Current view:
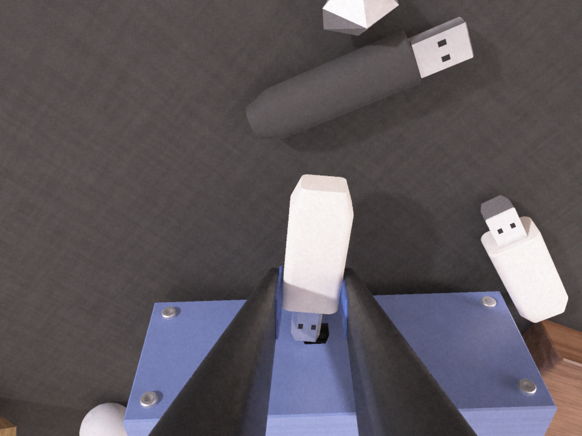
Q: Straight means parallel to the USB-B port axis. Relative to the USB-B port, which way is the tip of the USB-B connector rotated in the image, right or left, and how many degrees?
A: Left, 6.0 degrees
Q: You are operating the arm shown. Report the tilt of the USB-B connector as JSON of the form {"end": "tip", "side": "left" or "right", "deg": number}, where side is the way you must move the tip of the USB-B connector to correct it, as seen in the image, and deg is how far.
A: {"end": "tip", "side": "right", "deg": 6.0}
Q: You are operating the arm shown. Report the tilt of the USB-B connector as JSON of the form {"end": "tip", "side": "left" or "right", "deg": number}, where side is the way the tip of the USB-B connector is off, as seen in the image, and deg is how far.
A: {"end": "tip", "side": "left", "deg": 6.0}
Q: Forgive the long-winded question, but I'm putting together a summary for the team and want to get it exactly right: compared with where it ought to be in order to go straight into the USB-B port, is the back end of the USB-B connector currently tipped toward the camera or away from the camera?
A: Away
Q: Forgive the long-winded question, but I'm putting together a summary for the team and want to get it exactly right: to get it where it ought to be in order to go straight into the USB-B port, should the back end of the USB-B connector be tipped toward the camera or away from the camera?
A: Toward
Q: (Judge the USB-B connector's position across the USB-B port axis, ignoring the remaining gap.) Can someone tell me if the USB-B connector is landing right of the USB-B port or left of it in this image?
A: It's landing left of it.
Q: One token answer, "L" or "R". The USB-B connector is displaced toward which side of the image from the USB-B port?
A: L
